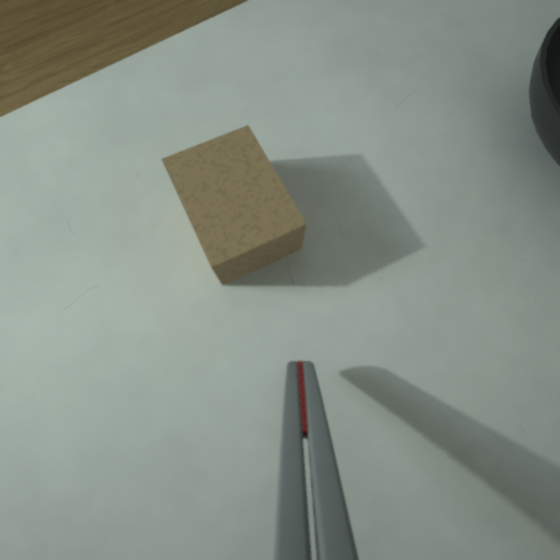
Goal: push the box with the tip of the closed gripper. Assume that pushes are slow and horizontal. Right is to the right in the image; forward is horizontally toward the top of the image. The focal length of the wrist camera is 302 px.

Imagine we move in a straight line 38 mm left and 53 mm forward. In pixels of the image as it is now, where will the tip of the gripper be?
[221, 255]

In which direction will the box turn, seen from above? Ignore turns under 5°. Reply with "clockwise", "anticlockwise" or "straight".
clockwise

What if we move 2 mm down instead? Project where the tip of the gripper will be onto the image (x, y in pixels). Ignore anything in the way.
[299, 364]
